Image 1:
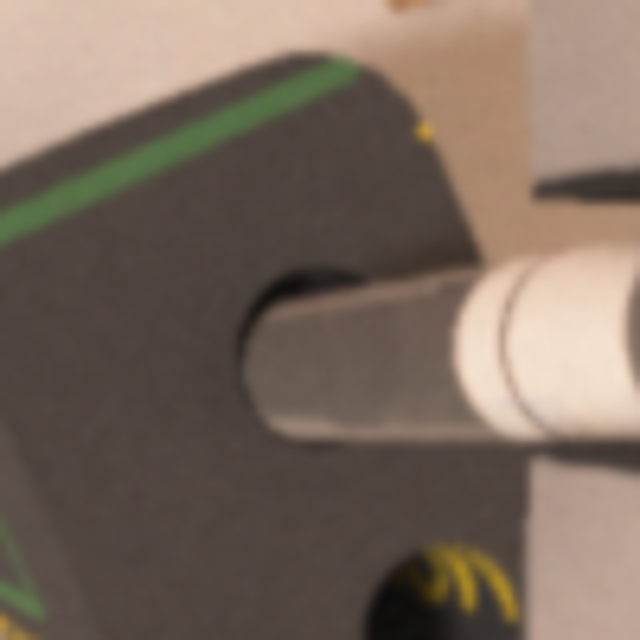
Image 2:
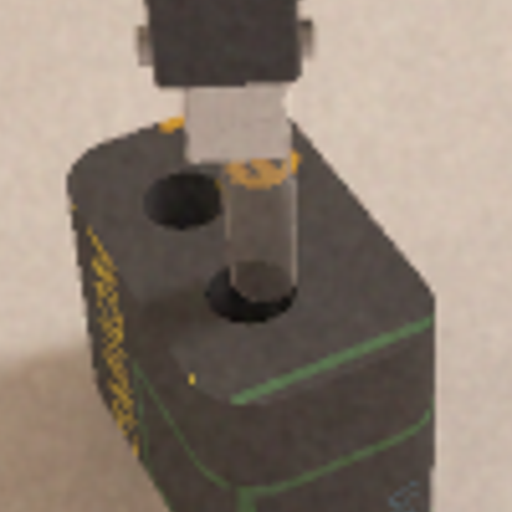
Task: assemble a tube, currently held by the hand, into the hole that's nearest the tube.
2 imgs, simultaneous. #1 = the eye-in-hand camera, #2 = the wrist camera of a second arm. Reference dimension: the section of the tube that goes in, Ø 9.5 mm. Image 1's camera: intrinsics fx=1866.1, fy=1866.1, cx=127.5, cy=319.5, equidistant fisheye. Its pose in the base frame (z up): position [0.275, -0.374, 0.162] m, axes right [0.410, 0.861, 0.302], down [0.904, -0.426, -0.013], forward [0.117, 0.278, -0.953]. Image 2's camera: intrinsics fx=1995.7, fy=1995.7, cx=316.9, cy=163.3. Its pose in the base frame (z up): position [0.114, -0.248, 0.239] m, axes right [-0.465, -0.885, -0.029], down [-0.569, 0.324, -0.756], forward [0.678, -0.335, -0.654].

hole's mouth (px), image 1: (321, 356)
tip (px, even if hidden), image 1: (303, 369)
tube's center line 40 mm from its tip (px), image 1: (620, 341)
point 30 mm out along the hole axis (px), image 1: (539, 359)
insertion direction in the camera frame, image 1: [-0.30, 0.01, 0.95]
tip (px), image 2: (264, 280)
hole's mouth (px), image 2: (251, 291)
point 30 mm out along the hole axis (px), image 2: (239, 127)
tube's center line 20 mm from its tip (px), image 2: (257, 176)
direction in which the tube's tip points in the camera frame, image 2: [0.03, 0.73, 0.69]
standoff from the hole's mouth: 0.0013 m
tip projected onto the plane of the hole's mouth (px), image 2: (264, 286)
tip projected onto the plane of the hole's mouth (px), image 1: (295, 369)
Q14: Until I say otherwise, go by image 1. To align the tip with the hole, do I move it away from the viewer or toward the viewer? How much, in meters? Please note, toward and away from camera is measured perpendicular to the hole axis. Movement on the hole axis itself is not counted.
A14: away, 0.0019 m
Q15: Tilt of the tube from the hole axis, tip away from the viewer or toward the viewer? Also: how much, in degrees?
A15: 0°
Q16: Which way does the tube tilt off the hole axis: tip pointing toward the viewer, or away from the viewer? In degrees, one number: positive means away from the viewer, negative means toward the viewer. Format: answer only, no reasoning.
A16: 0
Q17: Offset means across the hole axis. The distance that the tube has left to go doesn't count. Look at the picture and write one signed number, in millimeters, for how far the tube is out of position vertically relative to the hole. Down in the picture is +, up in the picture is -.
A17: +0.9 mm
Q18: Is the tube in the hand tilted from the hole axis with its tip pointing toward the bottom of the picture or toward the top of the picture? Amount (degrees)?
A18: down, 3°
